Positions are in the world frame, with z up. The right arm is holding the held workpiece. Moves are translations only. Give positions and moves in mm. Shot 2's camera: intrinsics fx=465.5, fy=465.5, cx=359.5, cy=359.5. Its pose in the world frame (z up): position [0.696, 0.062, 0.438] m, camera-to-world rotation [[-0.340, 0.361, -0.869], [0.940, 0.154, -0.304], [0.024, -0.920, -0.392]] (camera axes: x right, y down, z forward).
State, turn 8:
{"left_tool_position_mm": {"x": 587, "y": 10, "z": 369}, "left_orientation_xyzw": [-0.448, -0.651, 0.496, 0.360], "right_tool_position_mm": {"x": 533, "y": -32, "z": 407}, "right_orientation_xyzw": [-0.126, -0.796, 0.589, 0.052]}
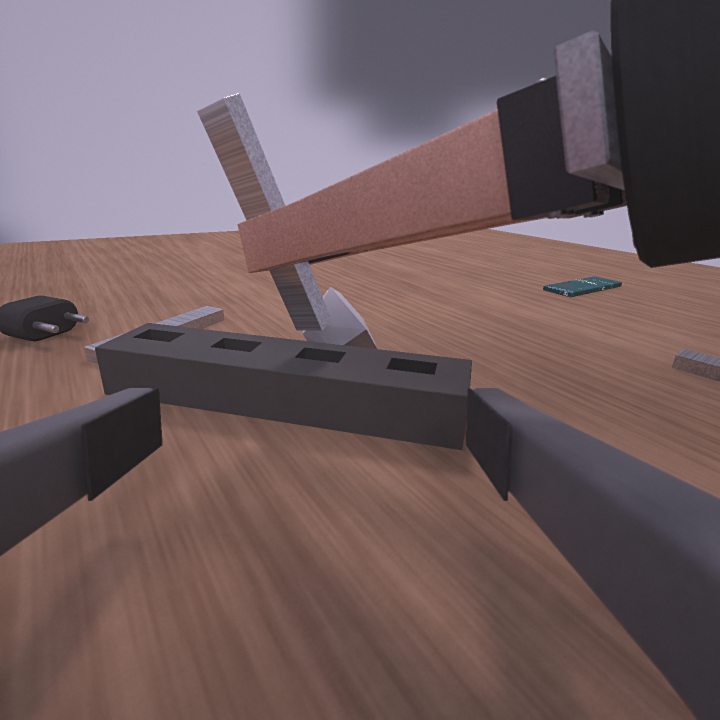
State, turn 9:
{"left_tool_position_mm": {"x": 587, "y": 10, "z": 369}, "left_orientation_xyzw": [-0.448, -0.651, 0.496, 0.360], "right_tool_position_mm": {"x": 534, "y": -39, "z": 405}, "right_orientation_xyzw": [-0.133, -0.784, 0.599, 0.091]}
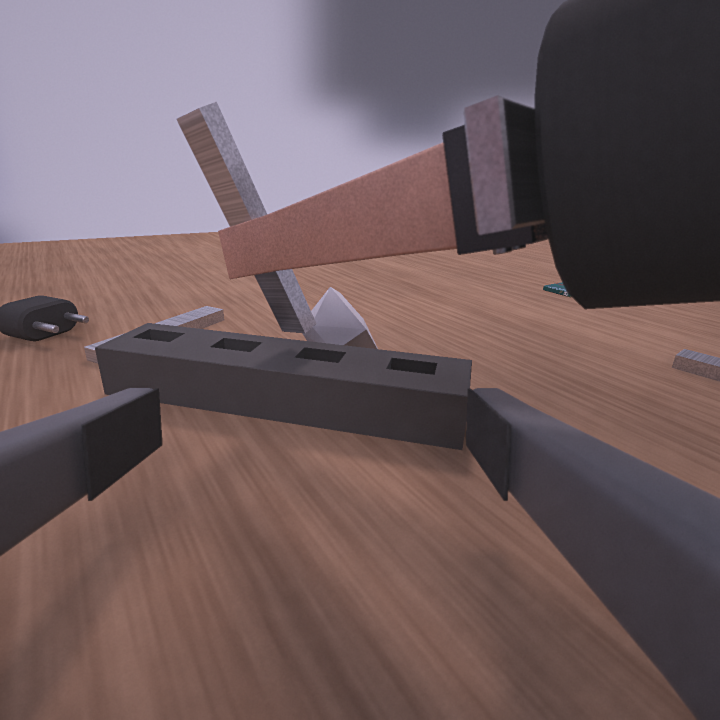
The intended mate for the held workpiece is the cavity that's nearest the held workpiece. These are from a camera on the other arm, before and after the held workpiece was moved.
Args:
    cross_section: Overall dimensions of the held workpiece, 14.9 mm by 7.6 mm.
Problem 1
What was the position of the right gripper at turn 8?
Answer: {"x": 533, "y": -32, "z": 407}

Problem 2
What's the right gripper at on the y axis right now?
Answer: -39 mm
